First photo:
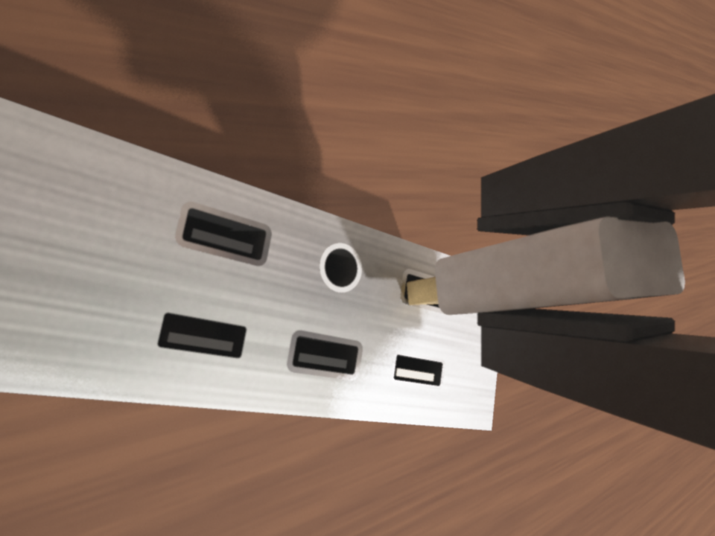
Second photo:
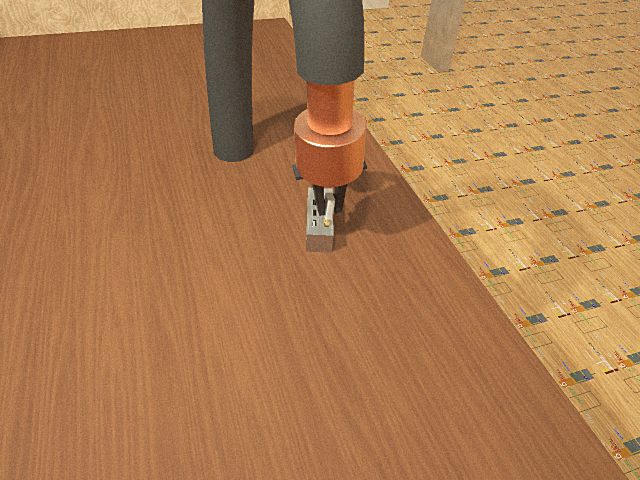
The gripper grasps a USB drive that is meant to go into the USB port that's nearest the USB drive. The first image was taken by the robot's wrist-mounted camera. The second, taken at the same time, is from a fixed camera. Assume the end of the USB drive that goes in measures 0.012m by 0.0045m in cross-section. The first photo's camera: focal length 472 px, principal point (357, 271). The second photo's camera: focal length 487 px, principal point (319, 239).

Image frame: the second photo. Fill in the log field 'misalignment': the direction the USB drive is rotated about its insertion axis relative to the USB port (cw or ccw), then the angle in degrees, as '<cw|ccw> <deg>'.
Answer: ccw 14

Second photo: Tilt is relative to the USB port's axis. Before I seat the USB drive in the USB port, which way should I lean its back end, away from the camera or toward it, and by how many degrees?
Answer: Toward the camera, by 5 degrees.

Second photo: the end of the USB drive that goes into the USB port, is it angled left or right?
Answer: left

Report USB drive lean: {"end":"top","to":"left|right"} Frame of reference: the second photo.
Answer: {"end":"top","to":"right"}

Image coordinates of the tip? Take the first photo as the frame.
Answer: (431, 292)

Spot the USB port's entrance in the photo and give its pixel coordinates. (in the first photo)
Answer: (429, 292)

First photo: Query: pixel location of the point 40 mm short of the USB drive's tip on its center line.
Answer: (628, 260)

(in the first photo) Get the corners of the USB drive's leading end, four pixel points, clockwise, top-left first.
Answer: (406, 282), (452, 281), (455, 302), (408, 305)

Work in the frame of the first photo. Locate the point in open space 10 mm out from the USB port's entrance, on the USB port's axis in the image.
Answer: (466, 290)

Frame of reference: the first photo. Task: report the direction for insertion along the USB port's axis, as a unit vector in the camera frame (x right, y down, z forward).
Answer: [-0.56, 0.07, 0.83]

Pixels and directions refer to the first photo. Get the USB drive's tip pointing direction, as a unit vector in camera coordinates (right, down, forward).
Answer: [-0.50, 0.14, 0.85]

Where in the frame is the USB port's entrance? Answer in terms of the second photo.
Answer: (326, 223)

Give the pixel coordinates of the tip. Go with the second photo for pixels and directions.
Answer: (326, 222)

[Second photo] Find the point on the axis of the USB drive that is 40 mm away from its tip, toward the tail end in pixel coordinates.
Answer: (330, 197)

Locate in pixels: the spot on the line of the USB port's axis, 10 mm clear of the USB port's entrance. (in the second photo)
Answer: (326, 217)

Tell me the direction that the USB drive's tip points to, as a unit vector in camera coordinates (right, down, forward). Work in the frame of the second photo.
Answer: [-0.10, 0.77, 0.63]

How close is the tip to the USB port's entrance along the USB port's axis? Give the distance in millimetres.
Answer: 0.7 mm

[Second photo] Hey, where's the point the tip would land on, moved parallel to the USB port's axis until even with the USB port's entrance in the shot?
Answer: (326, 223)

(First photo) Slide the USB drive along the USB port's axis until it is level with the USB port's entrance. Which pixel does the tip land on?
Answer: (428, 292)
